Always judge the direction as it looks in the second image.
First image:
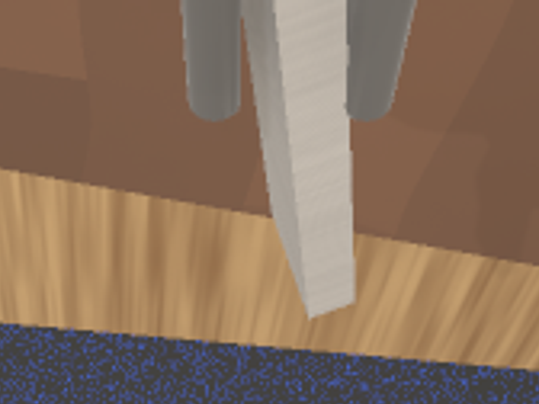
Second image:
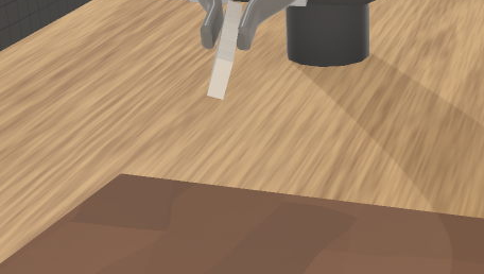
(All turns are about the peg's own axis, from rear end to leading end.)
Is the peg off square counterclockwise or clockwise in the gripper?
Clockwise
